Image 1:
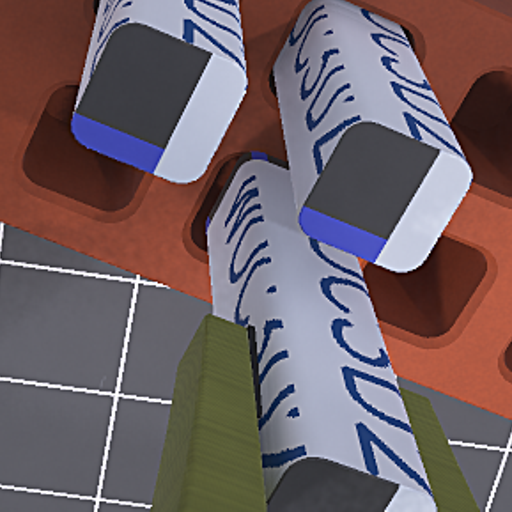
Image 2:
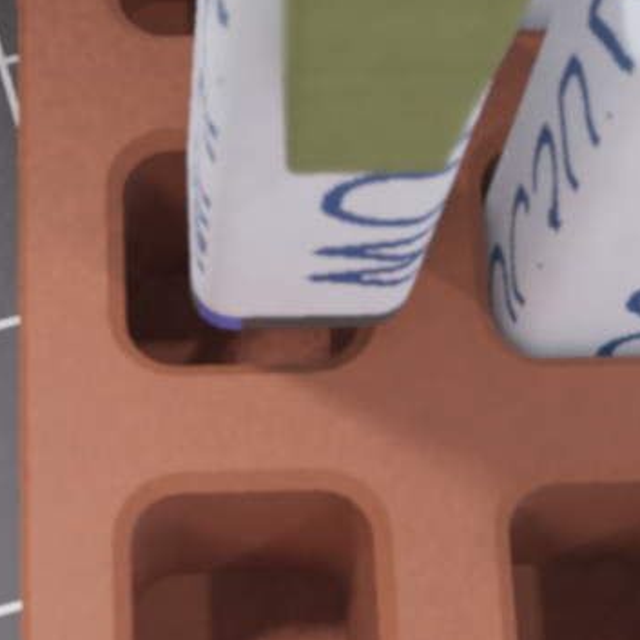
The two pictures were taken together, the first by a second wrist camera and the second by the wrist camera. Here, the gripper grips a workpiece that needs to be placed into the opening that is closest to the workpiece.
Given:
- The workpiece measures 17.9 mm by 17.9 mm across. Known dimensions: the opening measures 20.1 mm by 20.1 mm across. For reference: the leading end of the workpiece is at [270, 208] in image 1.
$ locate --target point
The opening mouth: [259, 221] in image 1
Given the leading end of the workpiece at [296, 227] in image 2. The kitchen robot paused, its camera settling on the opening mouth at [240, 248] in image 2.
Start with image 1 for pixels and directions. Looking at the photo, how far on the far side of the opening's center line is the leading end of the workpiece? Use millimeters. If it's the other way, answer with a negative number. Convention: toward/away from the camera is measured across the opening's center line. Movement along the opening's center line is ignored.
-4.1
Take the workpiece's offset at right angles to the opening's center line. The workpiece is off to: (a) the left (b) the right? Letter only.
b
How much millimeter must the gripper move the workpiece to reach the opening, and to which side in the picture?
2.1 mm to the left
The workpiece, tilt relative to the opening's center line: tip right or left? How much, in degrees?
Left, 2°
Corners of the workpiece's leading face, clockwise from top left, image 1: [245, 144], [342, 183], [294, 269], [199, 233]
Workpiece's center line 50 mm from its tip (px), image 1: [309, 406]
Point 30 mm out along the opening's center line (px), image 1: [270, 326]
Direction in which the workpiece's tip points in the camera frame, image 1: [-0.04, -0.35, 0.94]
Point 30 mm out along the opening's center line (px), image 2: [256, 67]
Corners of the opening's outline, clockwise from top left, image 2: [120, 143], [351, 138], [364, 355], [125, 361]
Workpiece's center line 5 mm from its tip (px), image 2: [301, 202]
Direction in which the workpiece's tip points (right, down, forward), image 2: [-0.04, 0.25, 0.97]
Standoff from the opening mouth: 3.2 mm
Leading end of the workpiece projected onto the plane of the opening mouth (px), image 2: [294, 243]
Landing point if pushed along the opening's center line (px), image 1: [269, 199]
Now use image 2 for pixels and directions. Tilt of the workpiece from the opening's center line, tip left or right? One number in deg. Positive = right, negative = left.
-1
